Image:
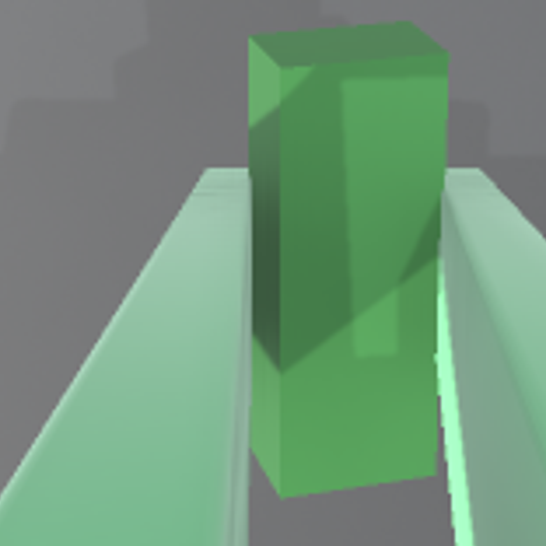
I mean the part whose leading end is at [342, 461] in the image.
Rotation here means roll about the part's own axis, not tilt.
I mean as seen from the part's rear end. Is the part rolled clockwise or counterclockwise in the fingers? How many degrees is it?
counterclockwise, 17°

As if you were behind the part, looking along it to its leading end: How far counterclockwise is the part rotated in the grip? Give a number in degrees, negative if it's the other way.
+17
